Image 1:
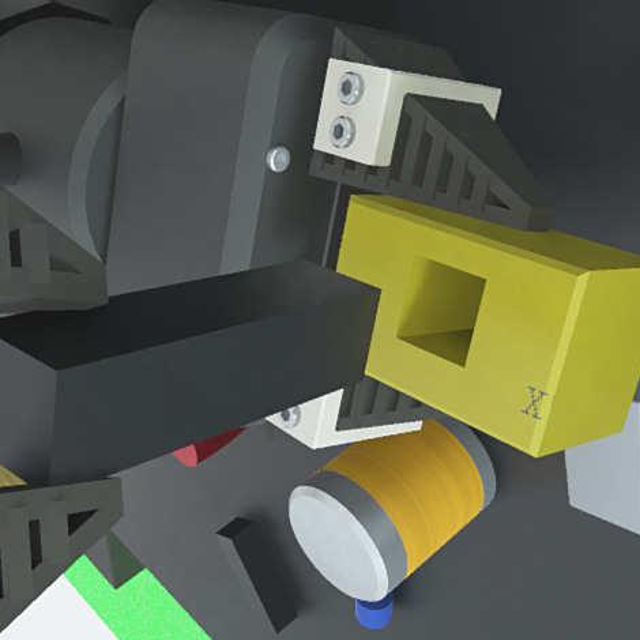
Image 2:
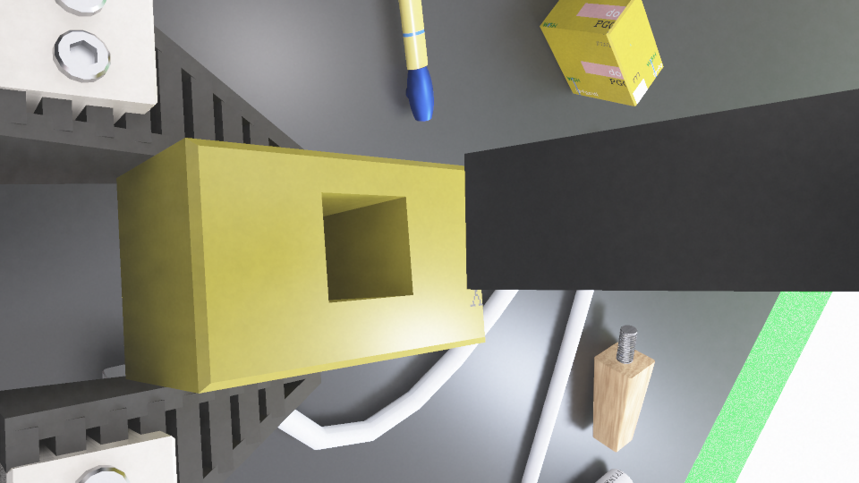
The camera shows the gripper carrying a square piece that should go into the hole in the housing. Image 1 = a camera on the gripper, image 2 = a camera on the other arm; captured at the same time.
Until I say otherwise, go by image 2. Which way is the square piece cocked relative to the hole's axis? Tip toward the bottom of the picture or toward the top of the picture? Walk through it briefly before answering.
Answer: Tip at (502, 224)
30 mm back along its center line: (802, 203)
If it were straight, that would be at (786, 178)
The difference has a component of 27.2 px toward the bottom of the picture
At about 12.17 px/mm, that's 27.2 / 12.17 = 2.2 mm
Its tail end leans asin(2.2 / 30) = 4° that way, so its tip points toward the top of the picture
Answer: up
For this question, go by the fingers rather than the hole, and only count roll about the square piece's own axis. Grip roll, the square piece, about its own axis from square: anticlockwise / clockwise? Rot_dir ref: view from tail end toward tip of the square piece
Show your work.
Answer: Across its tip, its midline runs from (501, 162) to (504, 287)
Square in the fingers, that would run from (485, 165) to (519, 280)
So it's rolled about 27° clockwise
Answer: clockwise
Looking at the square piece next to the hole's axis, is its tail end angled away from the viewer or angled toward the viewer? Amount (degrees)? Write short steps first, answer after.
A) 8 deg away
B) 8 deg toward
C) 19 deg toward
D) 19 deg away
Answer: If it were straight, the square piece would be seen about 49° from end-on
It's seen about 57° from end-on
Its tail end leans 57 - 49 = 8° away from the viewer, so its tip points toward the viewer
Answer: A
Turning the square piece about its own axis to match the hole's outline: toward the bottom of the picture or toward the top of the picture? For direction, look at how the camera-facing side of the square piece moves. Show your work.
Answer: Across its tip, its midline runs from (501, 162) to (504, 287)
Matched to the hole, that would run from (500, 162) to (505, 287)
So it's rolled about 2° toward the top of the picture
Answer: down
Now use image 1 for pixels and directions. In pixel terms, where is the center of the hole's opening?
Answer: (439, 309)
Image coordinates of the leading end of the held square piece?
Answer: (333, 319)
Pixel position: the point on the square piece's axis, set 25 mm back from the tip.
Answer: (218, 351)
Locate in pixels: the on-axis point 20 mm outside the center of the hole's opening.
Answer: (358, 317)
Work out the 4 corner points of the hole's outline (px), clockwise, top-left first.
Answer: (414, 253), (486, 279), (464, 368), (395, 337)
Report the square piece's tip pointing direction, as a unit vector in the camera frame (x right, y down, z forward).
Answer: [0.64, -0.21, 0.74]
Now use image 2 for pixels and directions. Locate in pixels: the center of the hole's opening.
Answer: (369, 246)
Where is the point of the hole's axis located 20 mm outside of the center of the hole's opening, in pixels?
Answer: (467, 230)
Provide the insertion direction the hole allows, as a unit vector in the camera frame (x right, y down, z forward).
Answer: [-0.67, 0.10, 0.73]
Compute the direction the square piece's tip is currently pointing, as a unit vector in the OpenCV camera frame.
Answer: [-0.77, 0.04, 0.63]
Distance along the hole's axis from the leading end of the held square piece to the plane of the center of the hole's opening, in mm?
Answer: 25.6 mm
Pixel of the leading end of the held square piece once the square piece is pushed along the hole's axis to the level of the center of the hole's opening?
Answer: (369, 246)
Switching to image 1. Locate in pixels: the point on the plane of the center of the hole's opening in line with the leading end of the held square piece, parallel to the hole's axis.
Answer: (439, 309)
